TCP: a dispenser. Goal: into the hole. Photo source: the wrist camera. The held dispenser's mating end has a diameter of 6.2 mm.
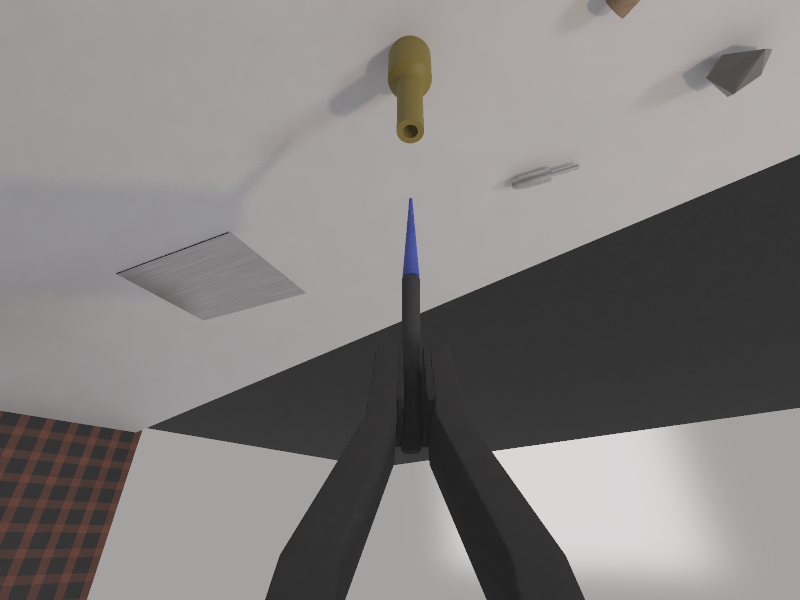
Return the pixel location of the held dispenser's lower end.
[410, 198]
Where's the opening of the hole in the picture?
[410, 131]
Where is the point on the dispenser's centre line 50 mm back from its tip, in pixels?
[411, 320]
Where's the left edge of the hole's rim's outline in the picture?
[402, 131]
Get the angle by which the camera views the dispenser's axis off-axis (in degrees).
55°
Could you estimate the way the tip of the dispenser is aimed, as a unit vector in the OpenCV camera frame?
[0.01, -0.94, 0.35]
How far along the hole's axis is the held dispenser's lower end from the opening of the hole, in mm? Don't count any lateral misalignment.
40.9 mm
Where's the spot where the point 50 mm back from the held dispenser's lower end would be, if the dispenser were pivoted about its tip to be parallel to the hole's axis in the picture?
[412, 310]
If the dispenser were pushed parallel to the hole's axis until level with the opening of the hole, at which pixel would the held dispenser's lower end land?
[410, 131]
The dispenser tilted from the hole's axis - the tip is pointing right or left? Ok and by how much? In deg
0°
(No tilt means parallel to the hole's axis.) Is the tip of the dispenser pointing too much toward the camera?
Yes
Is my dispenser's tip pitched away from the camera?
No.
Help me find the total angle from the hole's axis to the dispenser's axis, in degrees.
10°
